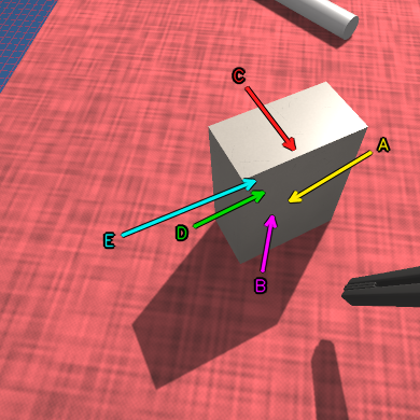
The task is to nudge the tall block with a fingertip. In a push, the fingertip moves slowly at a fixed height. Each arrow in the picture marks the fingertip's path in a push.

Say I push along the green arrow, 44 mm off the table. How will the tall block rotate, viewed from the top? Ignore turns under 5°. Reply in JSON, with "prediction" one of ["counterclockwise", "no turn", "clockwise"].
{"prediction": "counterclockwise"}
